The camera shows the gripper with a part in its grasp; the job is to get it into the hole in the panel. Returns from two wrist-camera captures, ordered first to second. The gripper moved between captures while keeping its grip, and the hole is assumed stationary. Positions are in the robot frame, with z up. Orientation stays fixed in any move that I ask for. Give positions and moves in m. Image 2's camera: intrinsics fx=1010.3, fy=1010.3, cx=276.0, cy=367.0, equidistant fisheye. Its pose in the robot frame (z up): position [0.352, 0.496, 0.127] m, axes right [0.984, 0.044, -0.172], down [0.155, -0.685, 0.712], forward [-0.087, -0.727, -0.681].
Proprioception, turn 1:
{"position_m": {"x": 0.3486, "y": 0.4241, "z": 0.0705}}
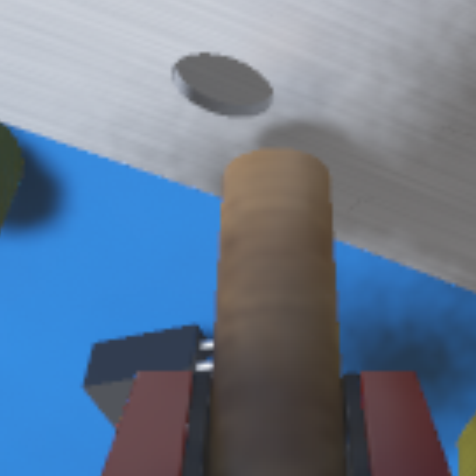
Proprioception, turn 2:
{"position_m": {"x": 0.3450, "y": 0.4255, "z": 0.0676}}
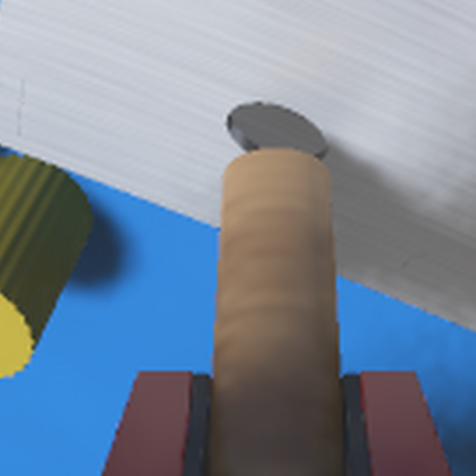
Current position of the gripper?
{"x": 0.3450, "y": 0.4255, "z": 0.0676}

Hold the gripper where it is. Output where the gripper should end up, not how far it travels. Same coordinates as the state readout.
{"x": 0.3450, "y": 0.4255, "z": 0.0676}

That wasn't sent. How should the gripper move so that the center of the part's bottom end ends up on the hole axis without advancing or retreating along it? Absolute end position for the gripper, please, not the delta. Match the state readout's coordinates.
{"x": 0.3440, "y": 0.4267, "z": 0.0676}
